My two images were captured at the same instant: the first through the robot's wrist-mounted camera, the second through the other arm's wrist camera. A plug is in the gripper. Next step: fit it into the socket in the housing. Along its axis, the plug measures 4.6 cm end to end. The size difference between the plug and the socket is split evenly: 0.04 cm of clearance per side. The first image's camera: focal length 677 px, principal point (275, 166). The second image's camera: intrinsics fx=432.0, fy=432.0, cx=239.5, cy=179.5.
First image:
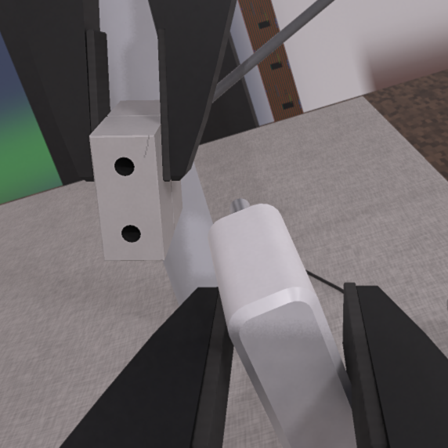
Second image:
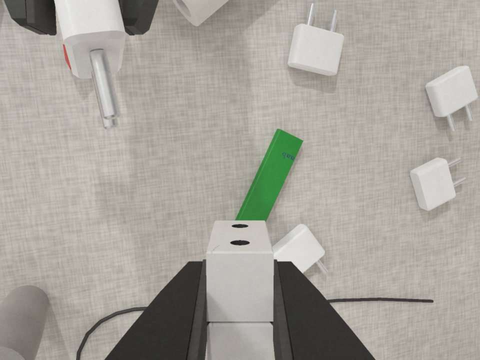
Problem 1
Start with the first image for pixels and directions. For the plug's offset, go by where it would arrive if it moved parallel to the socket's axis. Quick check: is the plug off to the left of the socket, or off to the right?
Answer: It's off to the right.
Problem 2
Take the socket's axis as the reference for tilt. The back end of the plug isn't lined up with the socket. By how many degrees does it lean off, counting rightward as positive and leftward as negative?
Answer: +12.8°
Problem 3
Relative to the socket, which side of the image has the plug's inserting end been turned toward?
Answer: Left
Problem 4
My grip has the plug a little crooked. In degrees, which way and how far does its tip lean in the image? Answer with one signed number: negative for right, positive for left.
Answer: 12.8°
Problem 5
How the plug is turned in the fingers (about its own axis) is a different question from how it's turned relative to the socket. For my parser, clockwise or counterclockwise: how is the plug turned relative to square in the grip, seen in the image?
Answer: counterclockwise
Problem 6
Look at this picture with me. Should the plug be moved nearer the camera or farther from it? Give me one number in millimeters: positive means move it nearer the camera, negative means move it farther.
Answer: -15 mm
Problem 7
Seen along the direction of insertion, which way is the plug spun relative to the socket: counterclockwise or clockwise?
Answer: It's spun counterclockwise.
